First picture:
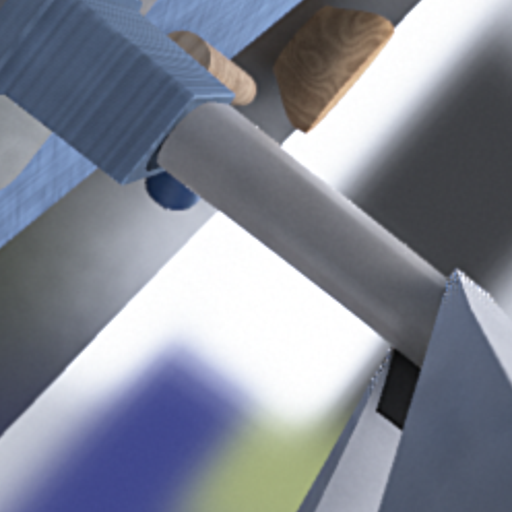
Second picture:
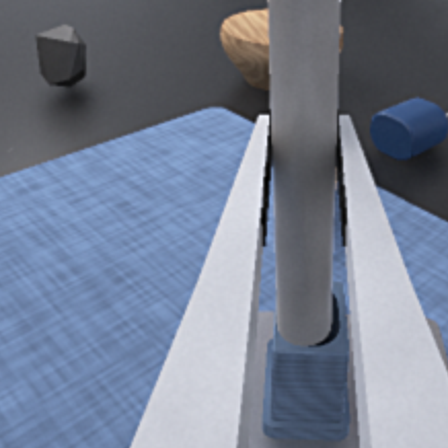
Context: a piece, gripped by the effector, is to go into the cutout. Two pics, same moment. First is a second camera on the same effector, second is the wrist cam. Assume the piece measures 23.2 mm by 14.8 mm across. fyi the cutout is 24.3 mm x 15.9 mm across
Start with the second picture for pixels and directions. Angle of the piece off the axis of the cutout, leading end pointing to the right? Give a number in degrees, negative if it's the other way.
3
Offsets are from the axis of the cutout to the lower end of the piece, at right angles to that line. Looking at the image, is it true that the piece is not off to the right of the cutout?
Yes
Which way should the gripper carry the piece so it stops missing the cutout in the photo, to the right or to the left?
It should carry it to the right.
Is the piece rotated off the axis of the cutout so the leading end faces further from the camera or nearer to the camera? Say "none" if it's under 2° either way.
Further
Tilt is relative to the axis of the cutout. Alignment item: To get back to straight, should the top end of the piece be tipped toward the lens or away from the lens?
The top end should be tipped 7° away from the lens.
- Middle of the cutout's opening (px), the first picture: (185, 136)
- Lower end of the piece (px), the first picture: (196, 134)
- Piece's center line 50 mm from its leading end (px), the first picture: (406, 299)
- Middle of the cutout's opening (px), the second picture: (310, 313)
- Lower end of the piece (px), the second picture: (304, 311)
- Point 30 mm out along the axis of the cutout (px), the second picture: (317, 223)
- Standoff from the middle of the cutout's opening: 2 mm
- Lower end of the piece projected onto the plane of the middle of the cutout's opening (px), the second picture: (303, 315)
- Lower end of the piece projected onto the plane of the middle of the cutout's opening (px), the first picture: (190, 129)
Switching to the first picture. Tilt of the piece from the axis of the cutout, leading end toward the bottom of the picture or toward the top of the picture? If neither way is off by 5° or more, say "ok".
ok
